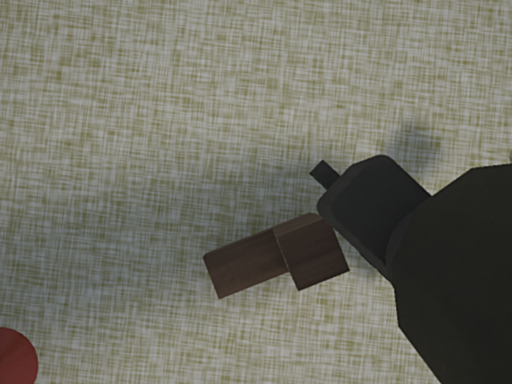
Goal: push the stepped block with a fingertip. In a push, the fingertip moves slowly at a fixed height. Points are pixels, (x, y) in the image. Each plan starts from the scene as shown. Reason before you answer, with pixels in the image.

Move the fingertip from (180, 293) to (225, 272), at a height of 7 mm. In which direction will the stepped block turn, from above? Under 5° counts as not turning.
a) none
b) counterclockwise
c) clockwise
Center of mass: (285, 251)
Looking along the push, its line passes 1 mm left of the center of mass.
That leaves almost no lever to turn it.
Answer: a

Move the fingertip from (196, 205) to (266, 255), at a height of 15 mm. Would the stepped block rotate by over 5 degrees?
Center of mass: (285, 251)
Looking along the push, its line passes 13 mm right of the center of mass.
Pushing on the right turns it counterclockwise.
Answer: Yes

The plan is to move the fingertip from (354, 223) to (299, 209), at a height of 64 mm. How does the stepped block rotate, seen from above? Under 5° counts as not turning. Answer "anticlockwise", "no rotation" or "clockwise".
Center of mass: (285, 251)
Looking along the push, its line passes 32 mm right of the center of mass.
Pushing on the right turns it counterclockwise.
Answer: anticlockwise
